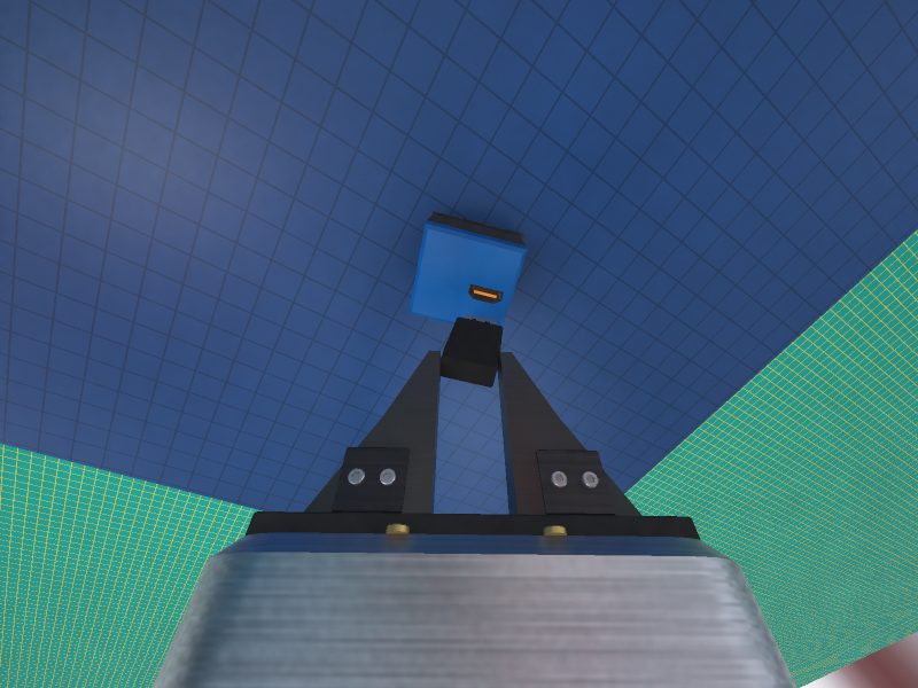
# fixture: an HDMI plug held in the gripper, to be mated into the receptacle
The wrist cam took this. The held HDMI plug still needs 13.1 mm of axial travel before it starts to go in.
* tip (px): (480, 321)
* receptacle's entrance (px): (485, 294)
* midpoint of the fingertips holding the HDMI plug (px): (469, 358)
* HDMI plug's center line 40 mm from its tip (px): (468, 367)
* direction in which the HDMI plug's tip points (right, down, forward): [0.16, -0.46, 0.87]
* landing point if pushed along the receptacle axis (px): (480, 311)
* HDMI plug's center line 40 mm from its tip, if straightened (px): (482, 364)
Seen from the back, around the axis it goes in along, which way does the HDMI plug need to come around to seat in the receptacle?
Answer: Clockwise
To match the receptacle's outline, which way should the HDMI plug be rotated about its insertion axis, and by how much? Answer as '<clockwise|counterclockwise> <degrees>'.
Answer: clockwise 5
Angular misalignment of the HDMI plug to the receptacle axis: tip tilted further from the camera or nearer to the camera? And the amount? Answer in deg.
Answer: nearer, 1°
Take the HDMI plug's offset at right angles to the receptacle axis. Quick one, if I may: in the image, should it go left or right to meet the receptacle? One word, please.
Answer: right
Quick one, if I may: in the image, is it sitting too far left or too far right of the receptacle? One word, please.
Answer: left
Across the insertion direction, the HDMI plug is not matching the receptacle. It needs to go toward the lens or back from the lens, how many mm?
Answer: Toward the lens, 8.3 mm.
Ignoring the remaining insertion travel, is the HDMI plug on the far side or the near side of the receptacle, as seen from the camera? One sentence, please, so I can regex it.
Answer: It is on the far side.
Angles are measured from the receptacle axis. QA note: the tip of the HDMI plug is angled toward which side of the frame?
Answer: Right
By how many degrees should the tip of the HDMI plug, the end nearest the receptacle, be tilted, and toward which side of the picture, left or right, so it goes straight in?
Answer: 7° to the left
